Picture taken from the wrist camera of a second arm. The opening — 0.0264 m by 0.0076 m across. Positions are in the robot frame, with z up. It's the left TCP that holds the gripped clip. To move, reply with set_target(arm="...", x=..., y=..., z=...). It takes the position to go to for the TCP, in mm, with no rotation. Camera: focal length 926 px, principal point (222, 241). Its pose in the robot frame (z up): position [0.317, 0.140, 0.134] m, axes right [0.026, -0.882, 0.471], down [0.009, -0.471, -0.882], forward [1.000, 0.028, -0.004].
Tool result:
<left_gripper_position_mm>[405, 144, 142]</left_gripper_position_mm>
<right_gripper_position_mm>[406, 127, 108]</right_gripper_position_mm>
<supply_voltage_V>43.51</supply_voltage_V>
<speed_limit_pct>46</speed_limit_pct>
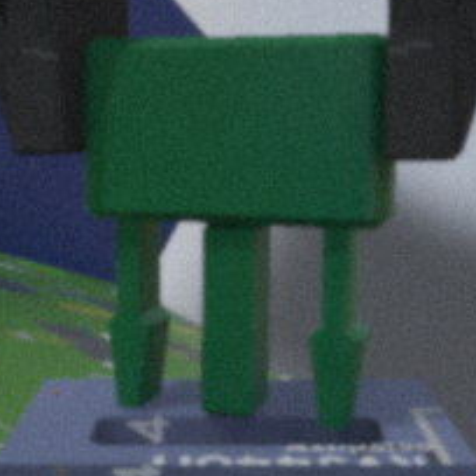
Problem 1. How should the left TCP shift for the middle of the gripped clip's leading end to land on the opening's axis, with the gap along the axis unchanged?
set_target(arm="left", x=400, y=143, z=141)
